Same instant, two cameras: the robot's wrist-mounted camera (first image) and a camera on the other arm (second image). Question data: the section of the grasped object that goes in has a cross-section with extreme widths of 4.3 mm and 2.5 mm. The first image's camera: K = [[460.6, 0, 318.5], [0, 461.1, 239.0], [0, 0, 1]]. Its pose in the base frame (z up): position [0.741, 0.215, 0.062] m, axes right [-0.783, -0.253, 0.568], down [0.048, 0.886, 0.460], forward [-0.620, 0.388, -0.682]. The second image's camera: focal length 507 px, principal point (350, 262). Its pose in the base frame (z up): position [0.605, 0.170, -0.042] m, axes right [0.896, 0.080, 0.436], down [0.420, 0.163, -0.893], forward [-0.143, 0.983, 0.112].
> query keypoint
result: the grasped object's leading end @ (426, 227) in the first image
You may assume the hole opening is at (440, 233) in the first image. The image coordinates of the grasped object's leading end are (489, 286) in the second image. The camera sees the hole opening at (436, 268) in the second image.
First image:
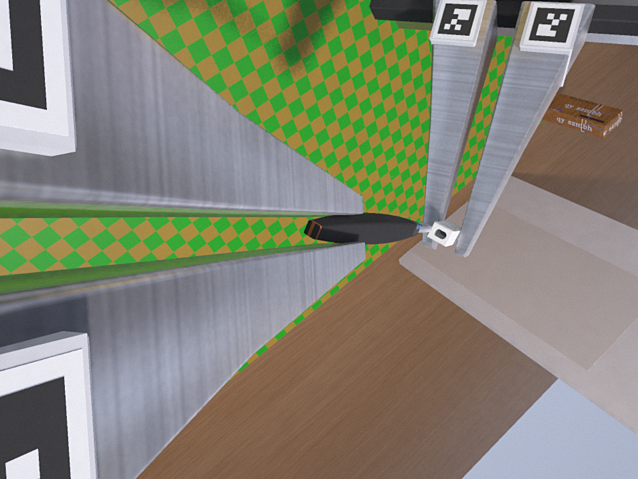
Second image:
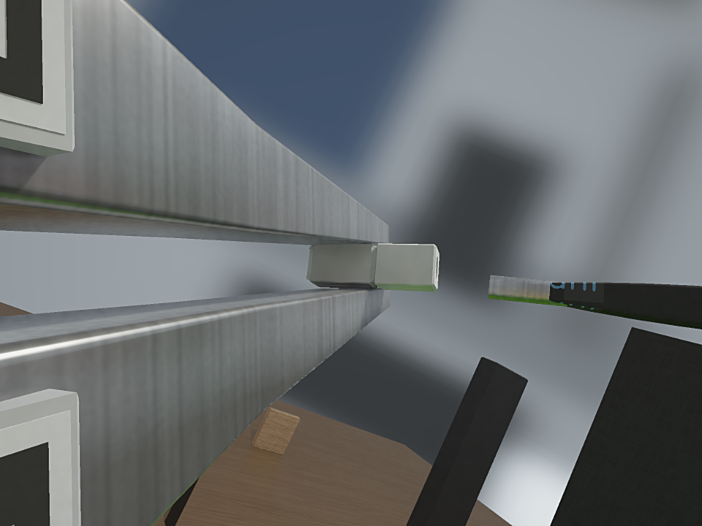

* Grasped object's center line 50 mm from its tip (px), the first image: (362, 228)
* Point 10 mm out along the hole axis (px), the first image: (433, 234)
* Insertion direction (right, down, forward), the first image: [0.46, -0.04, 0.89]
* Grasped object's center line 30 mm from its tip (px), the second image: (678, 305)
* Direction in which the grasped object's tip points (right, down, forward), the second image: [-0.96, -0.09, 0.27]
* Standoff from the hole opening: 10 mm
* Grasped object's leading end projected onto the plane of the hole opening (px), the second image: (435, 284)
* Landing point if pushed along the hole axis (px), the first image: (433, 226)
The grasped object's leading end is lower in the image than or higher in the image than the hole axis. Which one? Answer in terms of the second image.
Lower
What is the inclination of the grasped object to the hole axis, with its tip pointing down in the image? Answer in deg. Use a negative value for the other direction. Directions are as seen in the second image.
-4
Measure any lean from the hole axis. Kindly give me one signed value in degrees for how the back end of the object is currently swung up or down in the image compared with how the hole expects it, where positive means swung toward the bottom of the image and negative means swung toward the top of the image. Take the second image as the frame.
+4°
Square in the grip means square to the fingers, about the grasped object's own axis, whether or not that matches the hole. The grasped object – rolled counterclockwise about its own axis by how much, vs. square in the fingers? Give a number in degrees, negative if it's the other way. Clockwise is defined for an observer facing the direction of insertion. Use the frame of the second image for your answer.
-29
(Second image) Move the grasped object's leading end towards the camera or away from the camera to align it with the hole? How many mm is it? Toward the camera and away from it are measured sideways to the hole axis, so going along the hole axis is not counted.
Away, 2 mm
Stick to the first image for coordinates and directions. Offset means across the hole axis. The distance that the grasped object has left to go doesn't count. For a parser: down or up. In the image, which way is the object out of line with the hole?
up
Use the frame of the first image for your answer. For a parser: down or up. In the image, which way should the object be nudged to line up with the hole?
down
